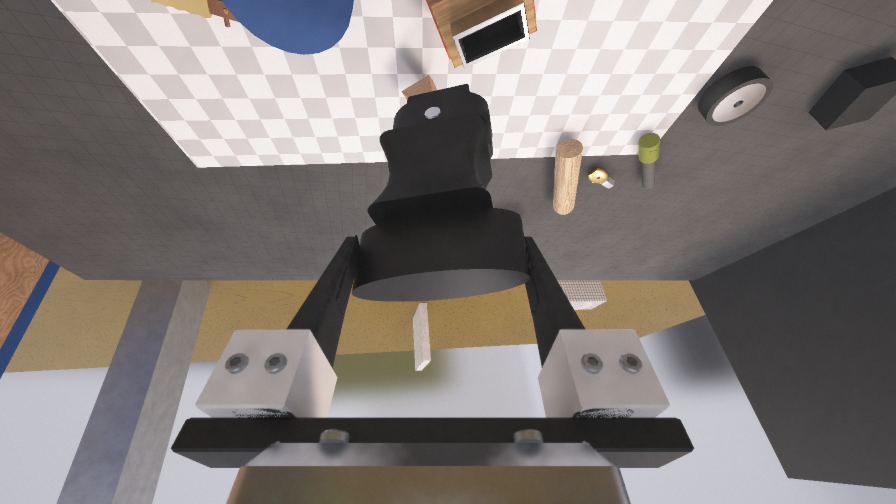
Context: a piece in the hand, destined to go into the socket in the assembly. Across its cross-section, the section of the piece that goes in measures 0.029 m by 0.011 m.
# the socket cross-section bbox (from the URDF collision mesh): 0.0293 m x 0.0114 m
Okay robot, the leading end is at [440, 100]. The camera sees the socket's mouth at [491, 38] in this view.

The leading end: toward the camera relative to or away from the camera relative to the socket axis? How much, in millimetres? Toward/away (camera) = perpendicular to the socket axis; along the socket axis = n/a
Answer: Away, 3.1 mm
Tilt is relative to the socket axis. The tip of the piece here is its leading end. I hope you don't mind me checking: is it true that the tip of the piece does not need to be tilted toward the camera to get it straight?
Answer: No
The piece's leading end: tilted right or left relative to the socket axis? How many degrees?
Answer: Right, 5°
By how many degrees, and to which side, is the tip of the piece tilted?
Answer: 5° to the right
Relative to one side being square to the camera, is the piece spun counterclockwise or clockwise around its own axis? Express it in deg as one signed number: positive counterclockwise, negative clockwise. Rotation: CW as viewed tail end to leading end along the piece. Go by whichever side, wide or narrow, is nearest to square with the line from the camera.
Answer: 15
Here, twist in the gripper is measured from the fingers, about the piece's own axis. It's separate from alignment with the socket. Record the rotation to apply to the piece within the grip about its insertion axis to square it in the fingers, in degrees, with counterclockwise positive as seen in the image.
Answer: -13°
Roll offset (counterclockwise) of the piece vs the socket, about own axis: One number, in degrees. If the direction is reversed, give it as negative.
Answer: -9
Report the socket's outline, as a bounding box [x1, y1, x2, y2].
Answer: [460, 12, 523, 61]
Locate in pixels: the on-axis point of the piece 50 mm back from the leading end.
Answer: [438, 177]
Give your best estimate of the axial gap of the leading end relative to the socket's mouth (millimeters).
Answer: 29.5 mm
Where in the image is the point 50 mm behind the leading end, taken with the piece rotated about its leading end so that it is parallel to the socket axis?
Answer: [451, 180]
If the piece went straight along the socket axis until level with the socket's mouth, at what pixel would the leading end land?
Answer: [435, 63]
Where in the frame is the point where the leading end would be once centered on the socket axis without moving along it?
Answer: [502, 74]
